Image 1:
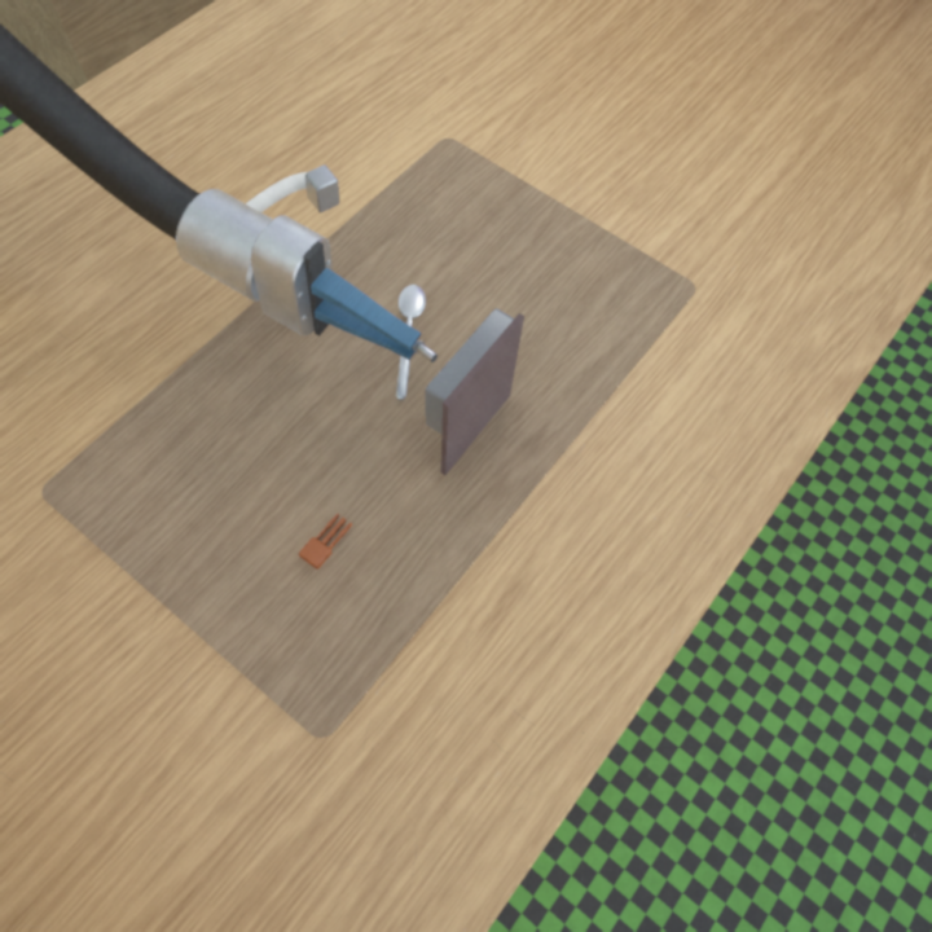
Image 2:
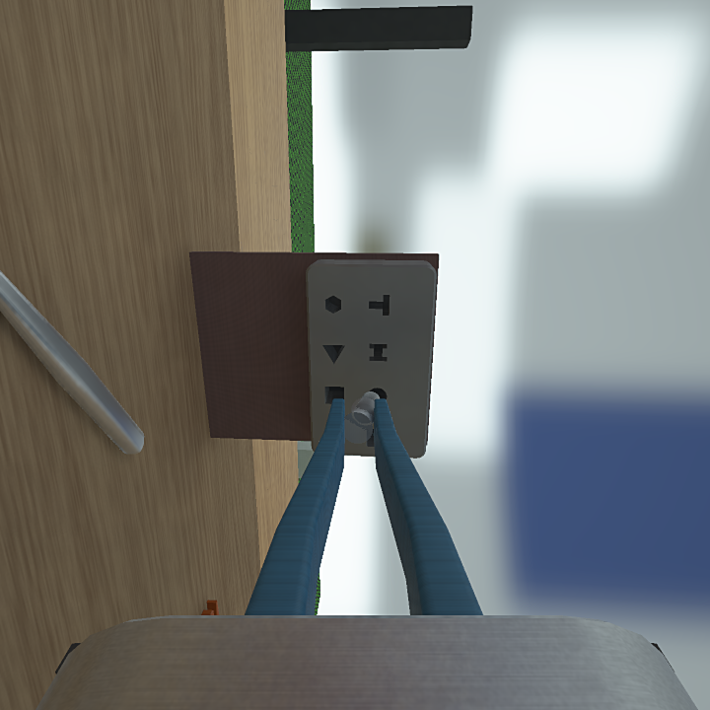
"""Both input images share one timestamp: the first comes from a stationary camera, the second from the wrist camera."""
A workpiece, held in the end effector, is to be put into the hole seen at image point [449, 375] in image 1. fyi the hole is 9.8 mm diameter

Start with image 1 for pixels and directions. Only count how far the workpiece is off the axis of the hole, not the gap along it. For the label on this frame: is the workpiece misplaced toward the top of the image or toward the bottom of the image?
Top
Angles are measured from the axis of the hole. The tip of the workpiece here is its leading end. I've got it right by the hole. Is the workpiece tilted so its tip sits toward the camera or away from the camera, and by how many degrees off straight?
Tip toward the camera, 10°
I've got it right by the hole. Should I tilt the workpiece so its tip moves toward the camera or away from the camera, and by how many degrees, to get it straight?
Tip away from the camera, 10°
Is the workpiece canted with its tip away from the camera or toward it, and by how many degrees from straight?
Tip toward the camera, 10°
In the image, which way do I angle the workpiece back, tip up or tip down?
Tip up
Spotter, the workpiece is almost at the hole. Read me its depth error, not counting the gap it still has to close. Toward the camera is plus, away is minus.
-5.9 mm
